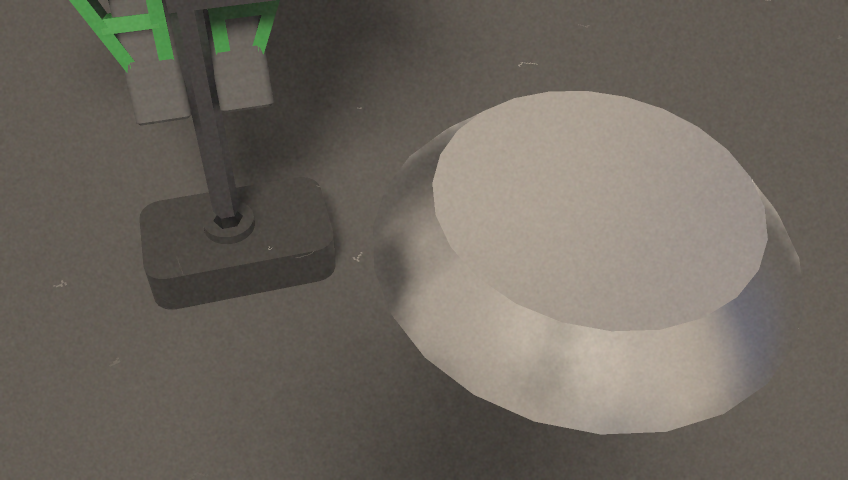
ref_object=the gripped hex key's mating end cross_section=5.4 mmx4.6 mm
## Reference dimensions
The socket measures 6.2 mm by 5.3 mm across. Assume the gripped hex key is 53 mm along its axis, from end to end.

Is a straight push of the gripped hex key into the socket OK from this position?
Yes. It's lined up and straight, so guide it straight in.
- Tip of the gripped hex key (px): (226, 210)
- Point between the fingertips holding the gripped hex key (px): (206, 111)
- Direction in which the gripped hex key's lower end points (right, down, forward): [-0.04, 0.67, 0.75]
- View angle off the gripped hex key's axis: 44°
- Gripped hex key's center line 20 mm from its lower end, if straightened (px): (211, 137)
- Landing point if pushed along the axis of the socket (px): (228, 219)
